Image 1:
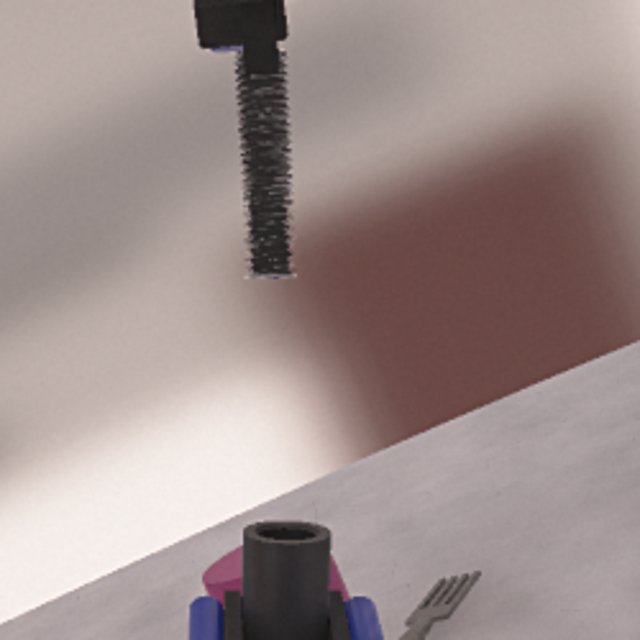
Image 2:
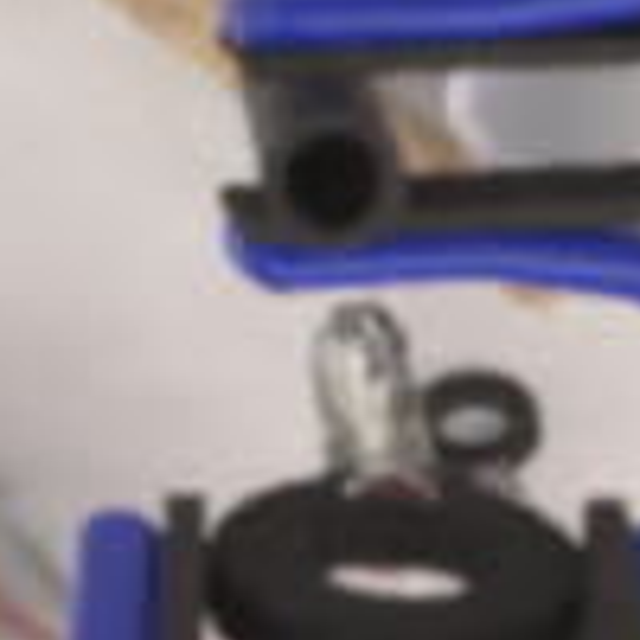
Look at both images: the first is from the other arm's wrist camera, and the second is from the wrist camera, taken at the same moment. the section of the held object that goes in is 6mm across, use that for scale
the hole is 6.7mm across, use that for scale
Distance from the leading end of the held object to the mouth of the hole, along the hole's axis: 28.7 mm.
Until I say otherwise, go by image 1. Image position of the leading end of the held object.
[270, 278]

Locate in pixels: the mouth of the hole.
[287, 531]

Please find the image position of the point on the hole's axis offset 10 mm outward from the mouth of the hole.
[288, 445]

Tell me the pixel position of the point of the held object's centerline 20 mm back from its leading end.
[262, 100]

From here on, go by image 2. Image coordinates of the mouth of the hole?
[333, 182]

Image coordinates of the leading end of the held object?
[358, 344]

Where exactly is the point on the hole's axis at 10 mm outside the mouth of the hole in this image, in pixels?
[345, 222]

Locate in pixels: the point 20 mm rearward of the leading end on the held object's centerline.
[380, 483]

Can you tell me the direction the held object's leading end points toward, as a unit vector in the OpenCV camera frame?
[-0.01, -0.46, 0.89]

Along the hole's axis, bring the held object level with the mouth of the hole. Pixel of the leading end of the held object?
[322, 212]

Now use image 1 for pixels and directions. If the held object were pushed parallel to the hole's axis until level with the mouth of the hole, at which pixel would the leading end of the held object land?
[267, 529]

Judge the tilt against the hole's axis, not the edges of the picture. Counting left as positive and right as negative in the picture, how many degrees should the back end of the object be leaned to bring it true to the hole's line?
-3°

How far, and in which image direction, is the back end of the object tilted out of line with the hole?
3° to the left

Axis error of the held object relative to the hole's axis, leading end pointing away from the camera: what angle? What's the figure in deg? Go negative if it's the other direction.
-1

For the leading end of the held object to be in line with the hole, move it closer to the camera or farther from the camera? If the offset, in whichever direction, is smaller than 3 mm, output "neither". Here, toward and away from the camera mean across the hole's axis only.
neither
